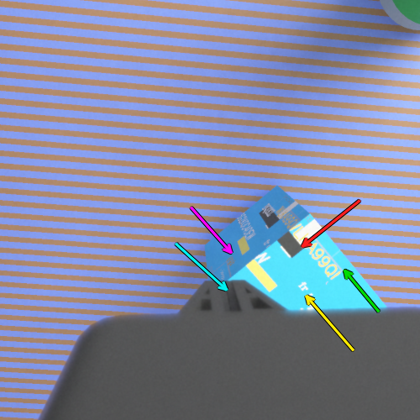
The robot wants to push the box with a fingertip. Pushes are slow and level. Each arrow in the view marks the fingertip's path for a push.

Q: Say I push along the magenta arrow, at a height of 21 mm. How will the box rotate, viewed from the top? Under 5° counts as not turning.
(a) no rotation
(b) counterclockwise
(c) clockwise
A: b
